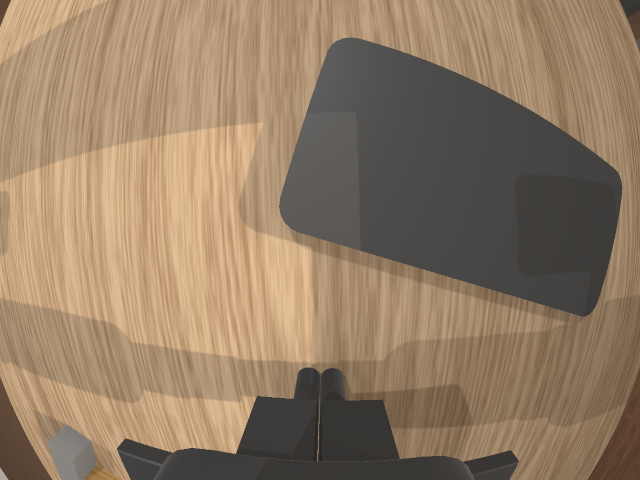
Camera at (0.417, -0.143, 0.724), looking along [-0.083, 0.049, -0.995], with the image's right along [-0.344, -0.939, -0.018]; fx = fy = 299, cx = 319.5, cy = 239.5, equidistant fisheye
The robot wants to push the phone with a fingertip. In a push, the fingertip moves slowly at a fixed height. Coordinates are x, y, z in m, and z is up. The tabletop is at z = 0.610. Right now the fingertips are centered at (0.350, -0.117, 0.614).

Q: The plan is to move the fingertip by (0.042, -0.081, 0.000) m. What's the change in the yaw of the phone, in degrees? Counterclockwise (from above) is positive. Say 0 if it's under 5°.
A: 0

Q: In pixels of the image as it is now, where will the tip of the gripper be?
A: (473, 224)

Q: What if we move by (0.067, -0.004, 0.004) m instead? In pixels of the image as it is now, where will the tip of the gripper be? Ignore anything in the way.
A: (267, 233)

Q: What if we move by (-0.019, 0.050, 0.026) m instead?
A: (223, 474)

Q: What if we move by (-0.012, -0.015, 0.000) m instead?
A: (362, 396)
